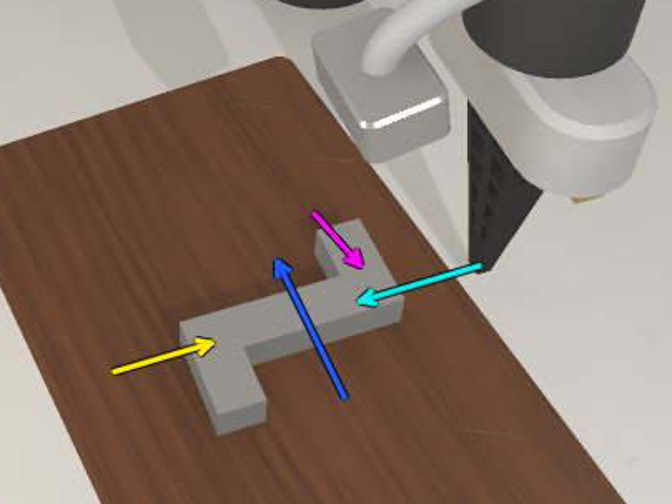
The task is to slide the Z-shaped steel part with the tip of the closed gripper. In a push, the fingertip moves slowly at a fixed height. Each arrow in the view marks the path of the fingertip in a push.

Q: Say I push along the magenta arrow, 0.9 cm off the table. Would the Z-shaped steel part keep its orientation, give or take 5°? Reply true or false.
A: false
